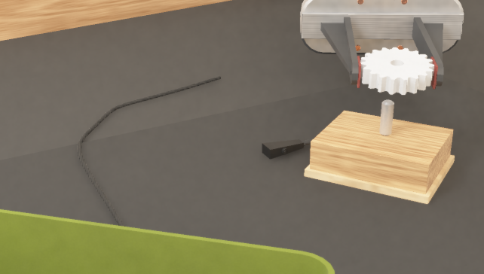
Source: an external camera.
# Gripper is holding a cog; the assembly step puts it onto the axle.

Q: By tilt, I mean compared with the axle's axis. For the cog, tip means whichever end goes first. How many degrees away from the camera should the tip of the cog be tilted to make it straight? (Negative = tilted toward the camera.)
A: -9°

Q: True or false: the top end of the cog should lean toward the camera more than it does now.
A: False

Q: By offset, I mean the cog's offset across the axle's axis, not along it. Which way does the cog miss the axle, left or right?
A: right

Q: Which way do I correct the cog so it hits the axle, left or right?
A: left

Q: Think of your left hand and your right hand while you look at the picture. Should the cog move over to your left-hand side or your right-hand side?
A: It should move over to the left-hand side.
